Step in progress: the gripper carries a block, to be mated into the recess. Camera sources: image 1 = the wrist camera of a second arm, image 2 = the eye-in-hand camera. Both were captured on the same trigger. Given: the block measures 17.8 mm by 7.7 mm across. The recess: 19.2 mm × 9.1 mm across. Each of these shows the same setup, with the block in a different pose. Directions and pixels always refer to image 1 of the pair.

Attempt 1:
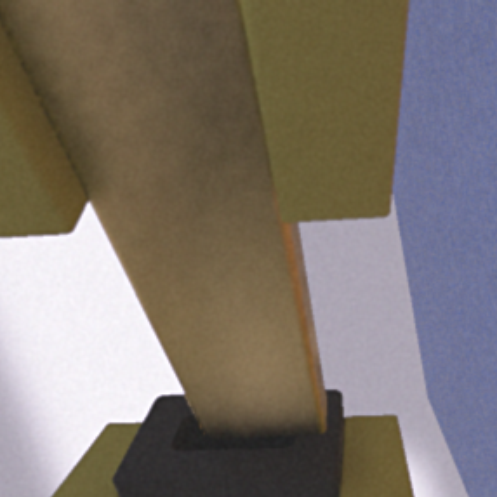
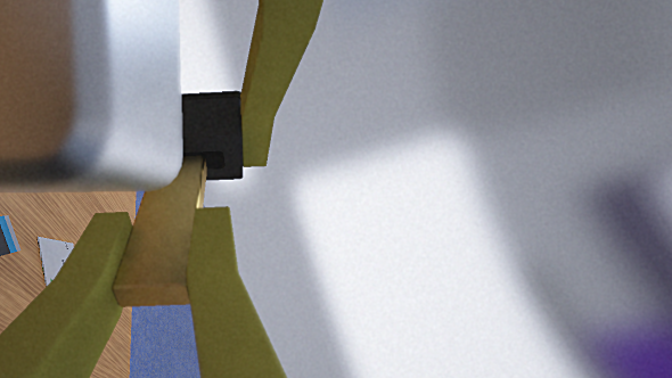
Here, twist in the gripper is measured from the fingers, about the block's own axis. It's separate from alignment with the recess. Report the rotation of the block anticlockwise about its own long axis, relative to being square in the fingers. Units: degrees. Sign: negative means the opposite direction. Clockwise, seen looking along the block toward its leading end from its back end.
0

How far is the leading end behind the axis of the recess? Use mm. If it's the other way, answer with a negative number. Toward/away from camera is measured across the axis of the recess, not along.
-3.3

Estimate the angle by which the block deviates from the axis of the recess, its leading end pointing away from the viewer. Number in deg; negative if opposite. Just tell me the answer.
15

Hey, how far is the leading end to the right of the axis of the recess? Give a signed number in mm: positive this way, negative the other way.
4.9

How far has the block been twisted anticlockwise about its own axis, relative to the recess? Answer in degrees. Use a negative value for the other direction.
1

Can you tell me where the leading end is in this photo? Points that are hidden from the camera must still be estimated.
(267, 418)

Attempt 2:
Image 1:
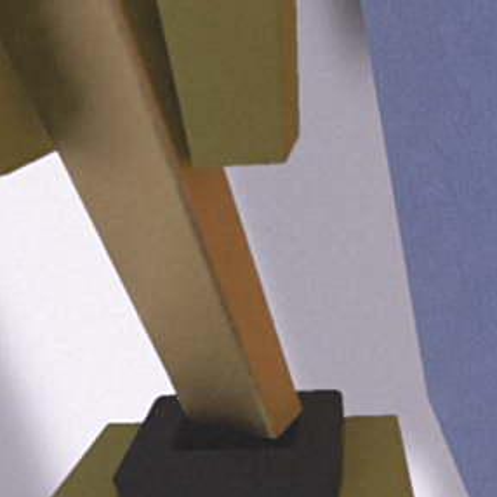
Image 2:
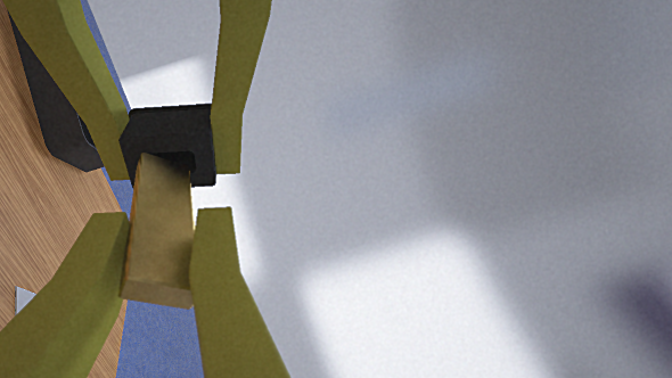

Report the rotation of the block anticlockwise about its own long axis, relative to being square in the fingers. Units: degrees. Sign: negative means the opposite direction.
-27

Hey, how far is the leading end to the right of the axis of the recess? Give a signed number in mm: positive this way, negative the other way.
1.7

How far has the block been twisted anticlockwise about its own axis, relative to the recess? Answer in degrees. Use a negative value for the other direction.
-27

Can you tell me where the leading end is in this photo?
(244, 416)

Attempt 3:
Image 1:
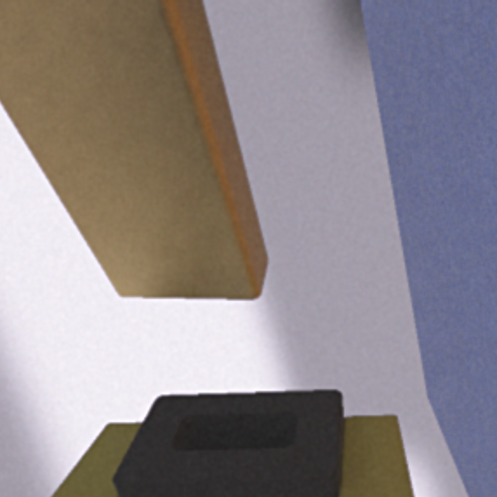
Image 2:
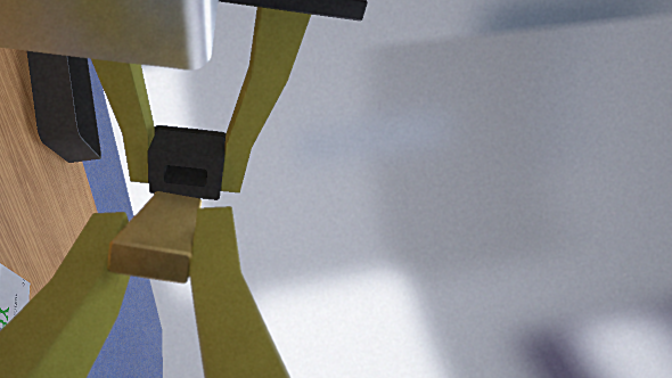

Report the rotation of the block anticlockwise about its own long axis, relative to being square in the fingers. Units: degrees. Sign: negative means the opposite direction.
-14

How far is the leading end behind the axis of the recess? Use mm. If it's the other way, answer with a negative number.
-2.2

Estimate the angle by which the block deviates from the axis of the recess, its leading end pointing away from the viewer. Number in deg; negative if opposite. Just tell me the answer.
21

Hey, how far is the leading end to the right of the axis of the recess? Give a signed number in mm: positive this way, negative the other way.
-0.5

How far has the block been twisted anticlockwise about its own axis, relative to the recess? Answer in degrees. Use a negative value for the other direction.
-4

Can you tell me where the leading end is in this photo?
(195, 279)

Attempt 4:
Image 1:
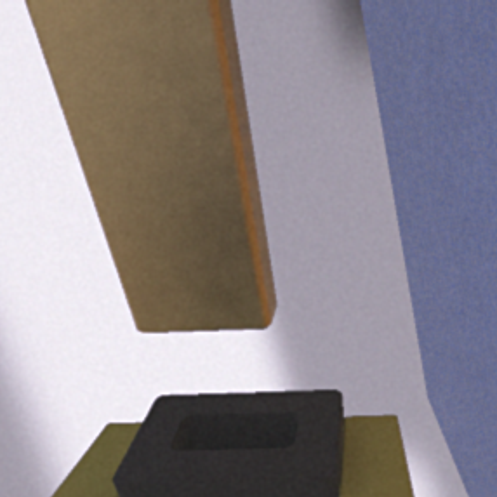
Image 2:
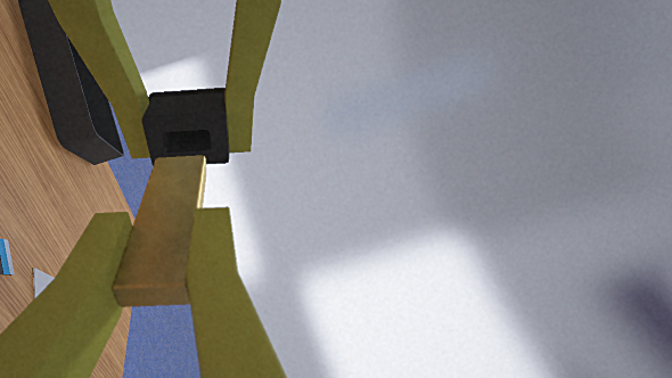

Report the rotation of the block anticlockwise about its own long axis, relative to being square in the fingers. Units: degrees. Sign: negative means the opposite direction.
0

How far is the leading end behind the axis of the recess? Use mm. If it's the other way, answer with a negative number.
0.0

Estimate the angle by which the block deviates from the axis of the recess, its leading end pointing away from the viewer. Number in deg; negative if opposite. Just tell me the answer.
0

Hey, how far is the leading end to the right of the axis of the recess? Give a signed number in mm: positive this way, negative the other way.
0.0

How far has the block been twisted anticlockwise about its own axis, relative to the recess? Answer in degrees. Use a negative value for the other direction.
0

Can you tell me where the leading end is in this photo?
(209, 320)

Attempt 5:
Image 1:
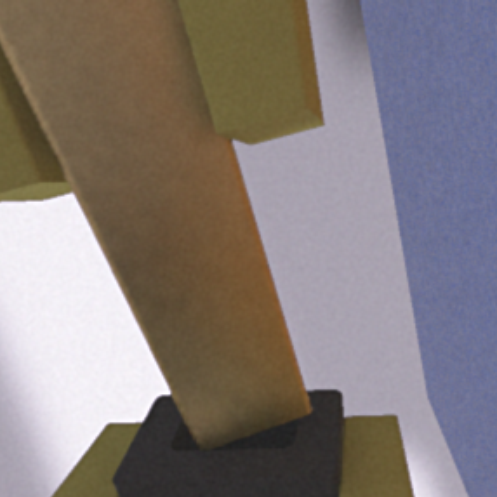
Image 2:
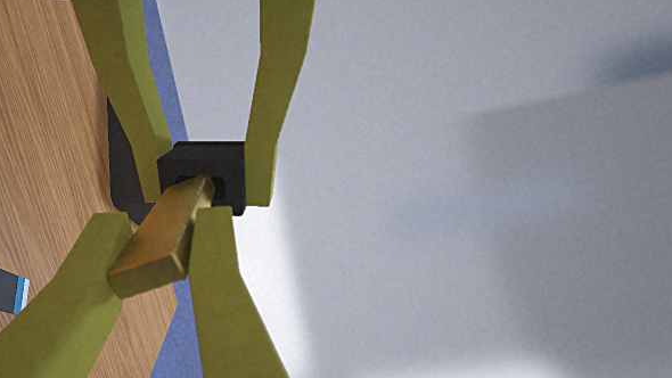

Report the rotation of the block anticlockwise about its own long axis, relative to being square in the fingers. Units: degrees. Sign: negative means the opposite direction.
19

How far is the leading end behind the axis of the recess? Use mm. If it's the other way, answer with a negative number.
-1.0

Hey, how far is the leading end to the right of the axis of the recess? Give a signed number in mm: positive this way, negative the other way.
2.9

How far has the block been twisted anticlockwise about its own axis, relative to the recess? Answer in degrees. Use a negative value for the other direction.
20

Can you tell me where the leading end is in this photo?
(253, 421)
